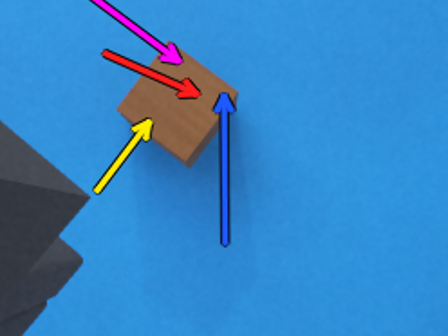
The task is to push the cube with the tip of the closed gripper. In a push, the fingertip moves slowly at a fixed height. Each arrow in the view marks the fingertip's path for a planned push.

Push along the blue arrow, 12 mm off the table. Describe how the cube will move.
It slides, and turns counterclockwise by about 20° (seen from above).
